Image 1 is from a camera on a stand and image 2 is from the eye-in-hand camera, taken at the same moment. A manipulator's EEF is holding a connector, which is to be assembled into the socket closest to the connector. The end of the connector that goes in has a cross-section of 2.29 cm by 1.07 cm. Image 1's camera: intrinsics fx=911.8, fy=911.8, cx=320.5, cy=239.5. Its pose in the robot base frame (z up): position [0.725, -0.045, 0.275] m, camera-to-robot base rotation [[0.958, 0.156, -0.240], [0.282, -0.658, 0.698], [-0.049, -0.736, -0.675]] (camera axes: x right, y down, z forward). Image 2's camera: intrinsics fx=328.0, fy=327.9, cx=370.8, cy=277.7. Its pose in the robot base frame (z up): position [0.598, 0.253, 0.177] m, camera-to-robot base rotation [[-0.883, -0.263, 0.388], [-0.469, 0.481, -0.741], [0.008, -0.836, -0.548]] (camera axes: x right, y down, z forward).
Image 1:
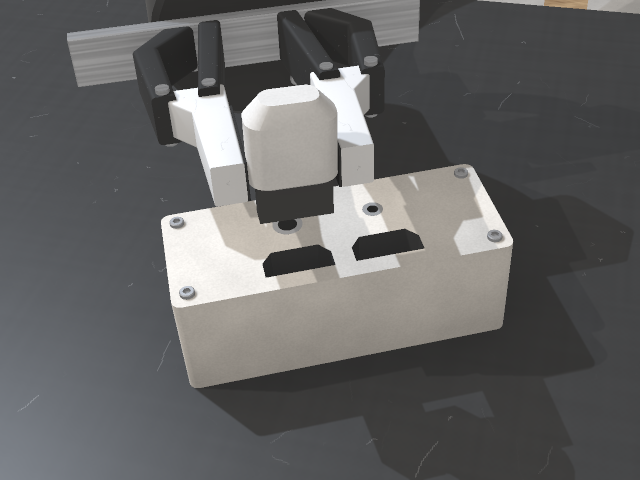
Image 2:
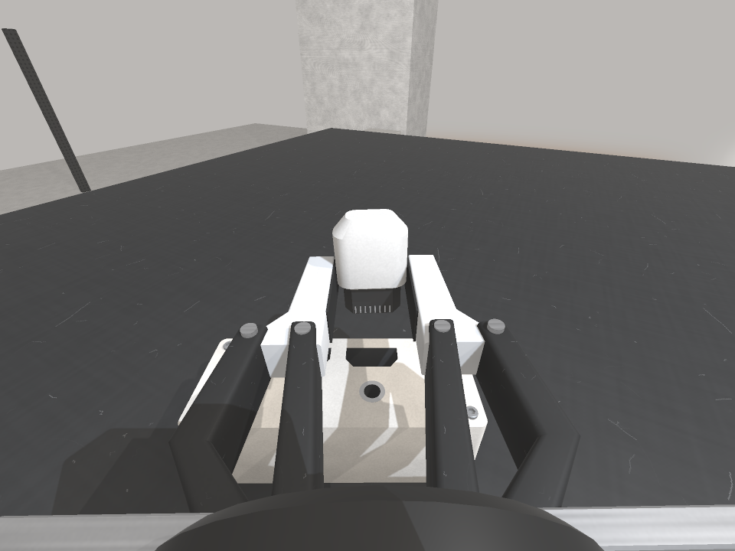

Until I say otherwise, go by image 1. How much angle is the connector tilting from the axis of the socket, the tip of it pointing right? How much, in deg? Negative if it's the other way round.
-2
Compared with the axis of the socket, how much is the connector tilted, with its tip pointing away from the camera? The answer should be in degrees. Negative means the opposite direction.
-1
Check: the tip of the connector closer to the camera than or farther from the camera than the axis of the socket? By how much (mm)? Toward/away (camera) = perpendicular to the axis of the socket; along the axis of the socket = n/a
closer, 4.4 mm
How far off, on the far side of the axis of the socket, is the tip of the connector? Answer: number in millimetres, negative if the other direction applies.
-4.4
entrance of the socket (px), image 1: (297, 259)
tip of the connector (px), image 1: (293, 208)
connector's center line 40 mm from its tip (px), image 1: (288, 97)
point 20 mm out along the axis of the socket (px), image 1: (293, 214)
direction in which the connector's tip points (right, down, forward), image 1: [0.02, 0.75, 0.66]
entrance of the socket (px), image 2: (371, 357)
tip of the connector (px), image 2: (372, 305)
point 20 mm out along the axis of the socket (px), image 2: (372, 323)
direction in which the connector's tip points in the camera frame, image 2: [0.03, 0.83, 0.56]
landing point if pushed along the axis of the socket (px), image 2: (372, 349)
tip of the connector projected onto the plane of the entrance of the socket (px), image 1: (299, 268)
